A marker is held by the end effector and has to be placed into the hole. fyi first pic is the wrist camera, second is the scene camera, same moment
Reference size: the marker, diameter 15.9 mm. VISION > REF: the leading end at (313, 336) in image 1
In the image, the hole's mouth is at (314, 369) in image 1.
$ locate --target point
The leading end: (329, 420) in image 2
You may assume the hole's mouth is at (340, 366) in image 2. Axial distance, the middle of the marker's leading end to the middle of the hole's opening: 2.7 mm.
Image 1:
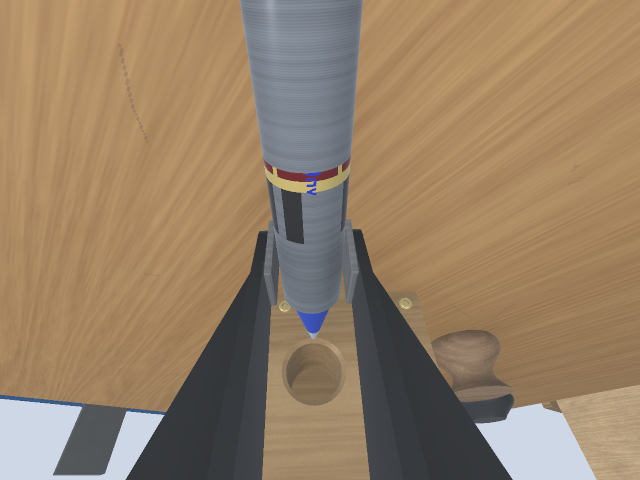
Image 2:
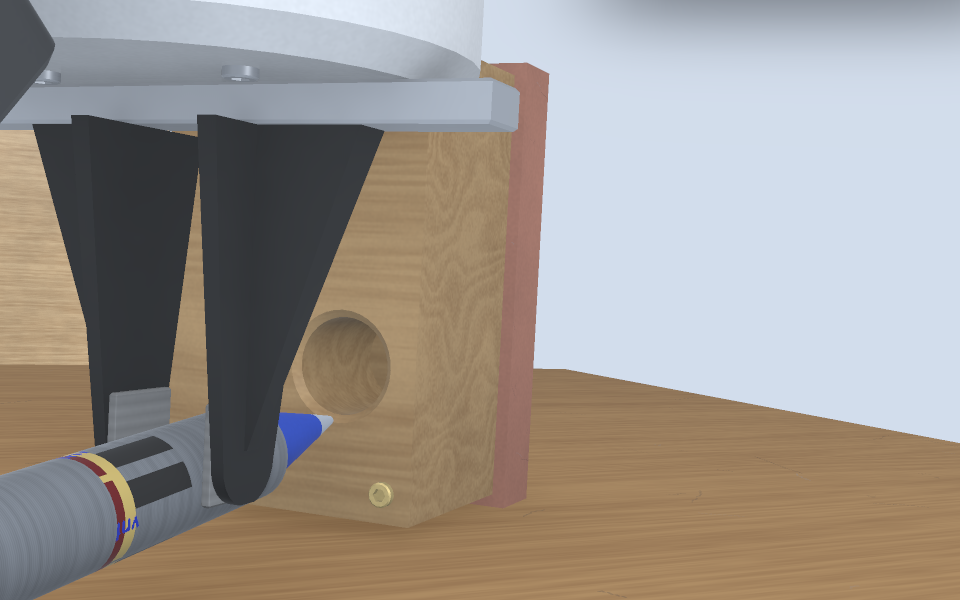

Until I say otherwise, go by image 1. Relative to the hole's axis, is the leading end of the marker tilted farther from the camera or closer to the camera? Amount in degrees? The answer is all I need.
5.0° closer

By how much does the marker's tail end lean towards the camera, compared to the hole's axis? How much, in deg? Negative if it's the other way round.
-5.0

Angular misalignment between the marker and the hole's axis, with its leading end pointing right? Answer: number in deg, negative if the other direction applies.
1.2

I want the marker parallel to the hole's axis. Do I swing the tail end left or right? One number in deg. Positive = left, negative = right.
-1.2

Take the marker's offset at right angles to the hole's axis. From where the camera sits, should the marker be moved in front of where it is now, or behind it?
in front

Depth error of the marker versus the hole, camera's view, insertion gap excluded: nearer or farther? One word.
farther

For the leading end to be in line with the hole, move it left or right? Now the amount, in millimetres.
0.2 mm right
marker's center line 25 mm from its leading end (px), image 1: (312, 293)
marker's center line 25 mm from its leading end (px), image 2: (254, 448)
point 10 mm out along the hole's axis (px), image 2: (312, 369)
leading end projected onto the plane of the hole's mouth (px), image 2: (336, 418)
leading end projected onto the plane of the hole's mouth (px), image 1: (313, 339)

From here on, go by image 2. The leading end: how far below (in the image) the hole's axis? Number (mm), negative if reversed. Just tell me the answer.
9.6
